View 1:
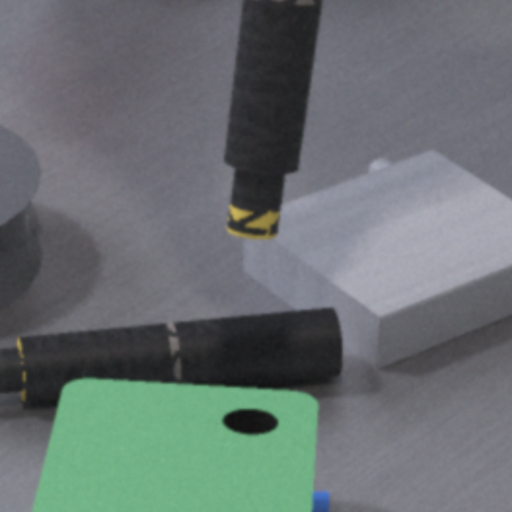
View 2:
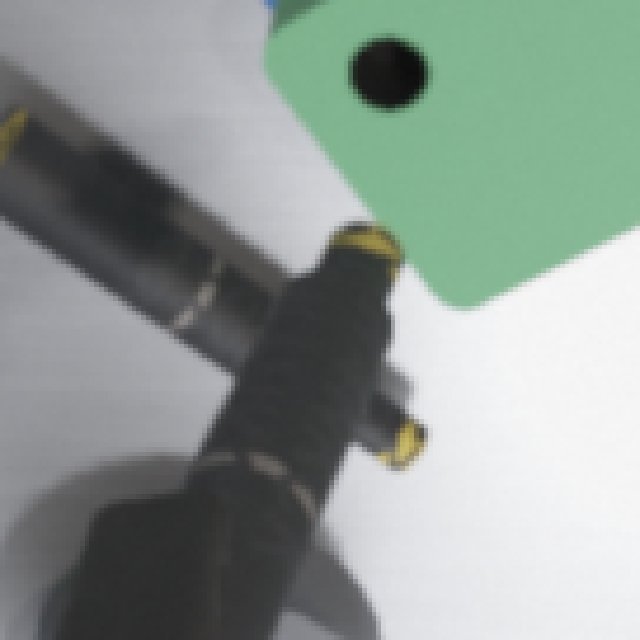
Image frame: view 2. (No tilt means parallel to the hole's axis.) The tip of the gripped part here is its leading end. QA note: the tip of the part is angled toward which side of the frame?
Right

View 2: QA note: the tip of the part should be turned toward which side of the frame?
Left

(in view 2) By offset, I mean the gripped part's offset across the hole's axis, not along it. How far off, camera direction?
1.2 mm too far from the camera.

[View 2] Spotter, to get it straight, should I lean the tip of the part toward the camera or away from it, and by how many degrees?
Away from the camera, 3°

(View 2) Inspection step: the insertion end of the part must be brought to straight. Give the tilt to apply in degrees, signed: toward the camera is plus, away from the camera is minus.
-3°

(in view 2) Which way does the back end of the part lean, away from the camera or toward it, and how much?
Away from the camera, 3 degrees.
